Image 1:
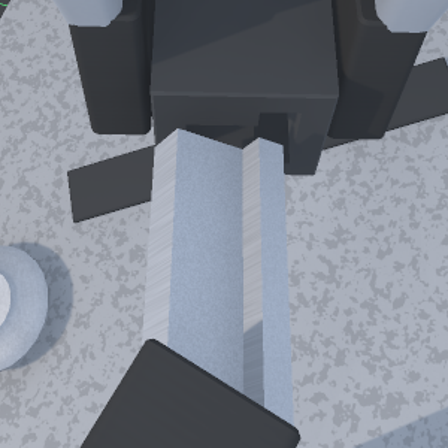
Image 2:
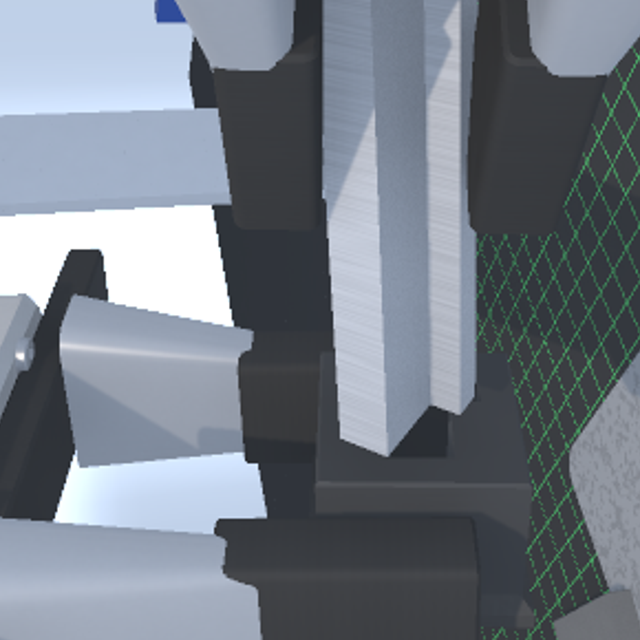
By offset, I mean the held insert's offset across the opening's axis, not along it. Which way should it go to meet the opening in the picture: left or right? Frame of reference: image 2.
Right

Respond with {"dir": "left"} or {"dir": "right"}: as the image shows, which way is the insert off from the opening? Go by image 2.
{"dir": "left"}

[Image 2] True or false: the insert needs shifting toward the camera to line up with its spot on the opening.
False

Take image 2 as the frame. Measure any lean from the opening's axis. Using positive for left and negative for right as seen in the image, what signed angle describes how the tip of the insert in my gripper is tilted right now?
-2°

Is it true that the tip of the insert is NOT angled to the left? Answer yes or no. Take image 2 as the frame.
yes

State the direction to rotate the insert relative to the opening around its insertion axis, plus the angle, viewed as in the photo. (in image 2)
counterclockwise, 31°

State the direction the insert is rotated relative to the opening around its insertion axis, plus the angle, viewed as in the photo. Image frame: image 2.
clockwise, 31°

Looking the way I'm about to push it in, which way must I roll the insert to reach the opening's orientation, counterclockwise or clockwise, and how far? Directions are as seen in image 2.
Counterclockwise, 31°.
